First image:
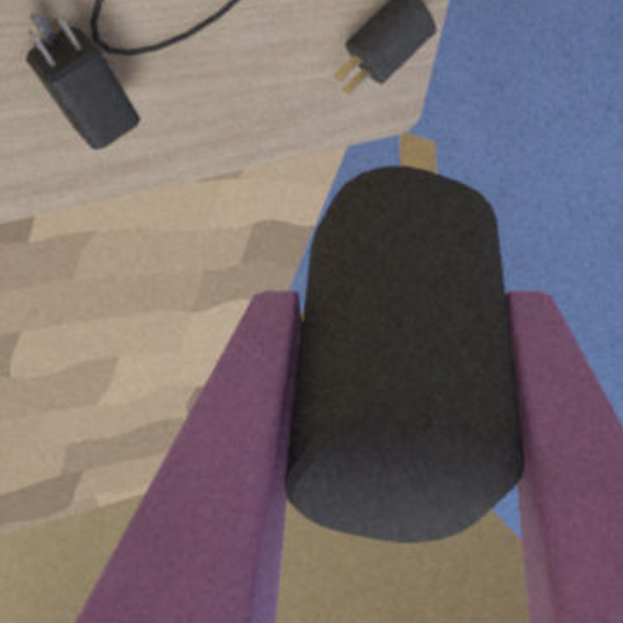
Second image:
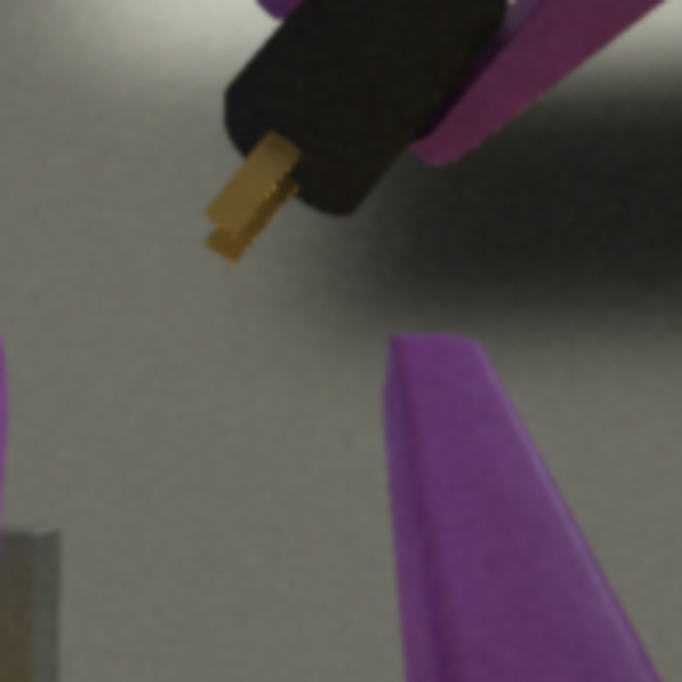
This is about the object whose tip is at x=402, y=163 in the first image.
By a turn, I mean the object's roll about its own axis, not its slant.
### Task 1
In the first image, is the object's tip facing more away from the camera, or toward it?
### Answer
away
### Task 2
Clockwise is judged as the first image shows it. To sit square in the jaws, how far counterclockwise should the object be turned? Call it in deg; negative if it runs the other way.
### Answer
25
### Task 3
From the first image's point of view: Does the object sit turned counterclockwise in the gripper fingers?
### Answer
no
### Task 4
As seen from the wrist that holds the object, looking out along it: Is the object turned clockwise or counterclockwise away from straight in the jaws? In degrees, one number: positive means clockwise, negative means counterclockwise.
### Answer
25
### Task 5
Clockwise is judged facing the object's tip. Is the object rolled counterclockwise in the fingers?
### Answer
yes
